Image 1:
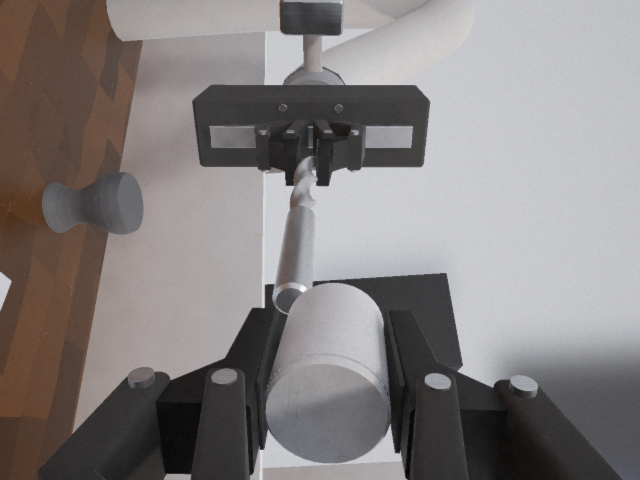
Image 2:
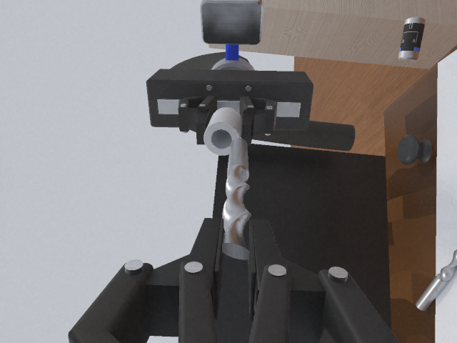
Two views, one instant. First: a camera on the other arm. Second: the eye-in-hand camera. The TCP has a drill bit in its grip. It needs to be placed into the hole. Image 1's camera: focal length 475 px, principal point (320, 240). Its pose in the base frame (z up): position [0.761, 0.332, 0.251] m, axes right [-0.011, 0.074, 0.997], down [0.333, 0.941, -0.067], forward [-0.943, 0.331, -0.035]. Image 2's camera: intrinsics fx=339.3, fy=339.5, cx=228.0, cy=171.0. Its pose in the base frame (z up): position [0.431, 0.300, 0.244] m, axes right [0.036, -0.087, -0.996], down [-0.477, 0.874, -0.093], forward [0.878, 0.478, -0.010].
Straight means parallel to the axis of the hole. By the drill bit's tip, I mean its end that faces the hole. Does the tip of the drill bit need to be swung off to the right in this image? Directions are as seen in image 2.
Yes.
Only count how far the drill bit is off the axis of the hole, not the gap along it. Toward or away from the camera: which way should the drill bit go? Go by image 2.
Away from the camera
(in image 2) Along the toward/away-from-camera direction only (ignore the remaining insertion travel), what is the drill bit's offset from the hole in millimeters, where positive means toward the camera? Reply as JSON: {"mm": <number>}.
{"mm": 3.8}
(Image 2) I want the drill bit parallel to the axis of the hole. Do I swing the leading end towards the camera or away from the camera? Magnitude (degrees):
towards, 9 degrees
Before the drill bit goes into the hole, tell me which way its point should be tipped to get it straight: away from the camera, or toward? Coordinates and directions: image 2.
Toward
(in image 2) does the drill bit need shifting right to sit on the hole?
no
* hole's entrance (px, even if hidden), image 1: (335, 326)
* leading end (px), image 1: (291, 301)
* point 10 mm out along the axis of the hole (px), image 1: (336, 308)
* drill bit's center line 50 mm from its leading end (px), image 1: (300, 224)
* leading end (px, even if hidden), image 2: (238, 145)
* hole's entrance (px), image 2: (221, 139)
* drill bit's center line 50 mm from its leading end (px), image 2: (238, 171)
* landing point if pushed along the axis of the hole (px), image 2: (240, 139)
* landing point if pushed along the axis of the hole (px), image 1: (285, 320)
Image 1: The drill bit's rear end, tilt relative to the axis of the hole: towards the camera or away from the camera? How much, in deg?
towards, 7 degrees
